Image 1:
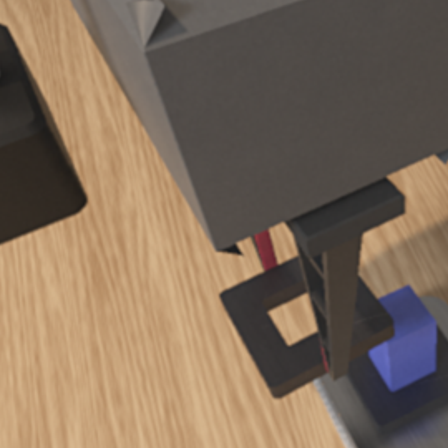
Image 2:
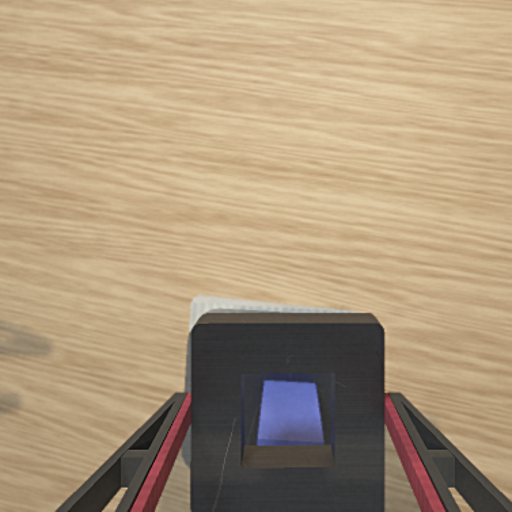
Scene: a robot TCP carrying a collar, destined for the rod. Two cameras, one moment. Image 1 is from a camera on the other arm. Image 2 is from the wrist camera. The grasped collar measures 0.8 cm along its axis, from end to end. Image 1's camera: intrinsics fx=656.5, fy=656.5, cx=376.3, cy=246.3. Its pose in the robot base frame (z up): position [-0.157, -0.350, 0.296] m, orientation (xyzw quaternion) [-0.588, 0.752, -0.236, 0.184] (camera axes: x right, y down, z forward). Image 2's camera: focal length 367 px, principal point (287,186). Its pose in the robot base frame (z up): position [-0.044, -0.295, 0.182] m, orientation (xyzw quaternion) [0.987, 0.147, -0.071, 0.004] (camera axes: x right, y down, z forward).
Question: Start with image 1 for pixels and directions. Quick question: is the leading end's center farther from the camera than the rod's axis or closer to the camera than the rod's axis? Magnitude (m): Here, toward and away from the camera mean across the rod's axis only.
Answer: 0.015 m closer
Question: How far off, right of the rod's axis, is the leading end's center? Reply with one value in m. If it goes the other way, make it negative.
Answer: -0.035
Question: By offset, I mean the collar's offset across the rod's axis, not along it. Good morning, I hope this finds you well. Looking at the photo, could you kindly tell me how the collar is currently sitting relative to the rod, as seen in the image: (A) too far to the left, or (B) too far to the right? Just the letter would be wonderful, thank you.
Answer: A
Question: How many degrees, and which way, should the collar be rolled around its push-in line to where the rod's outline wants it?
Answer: 3.5° clockwise.
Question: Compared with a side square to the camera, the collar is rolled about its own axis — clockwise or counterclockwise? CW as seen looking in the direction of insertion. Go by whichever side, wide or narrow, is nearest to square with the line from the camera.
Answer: counterclockwise
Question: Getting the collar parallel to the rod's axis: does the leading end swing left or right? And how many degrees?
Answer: 0.5 degrees left
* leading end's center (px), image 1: (307,320)
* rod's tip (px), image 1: (398,313)
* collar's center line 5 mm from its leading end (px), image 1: (305,312)
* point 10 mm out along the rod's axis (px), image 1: (397,298)
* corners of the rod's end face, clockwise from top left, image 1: (362,305), (409,284), (436,321), (387,344)
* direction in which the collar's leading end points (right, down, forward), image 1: [0.07, 0.67, 0.74]
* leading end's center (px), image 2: (287,401)
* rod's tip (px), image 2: (288,473)
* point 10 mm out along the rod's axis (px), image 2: (289,499)
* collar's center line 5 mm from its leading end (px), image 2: (287,413)
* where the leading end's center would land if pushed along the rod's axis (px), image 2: (287,359)
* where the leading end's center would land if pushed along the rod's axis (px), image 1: (316,357)
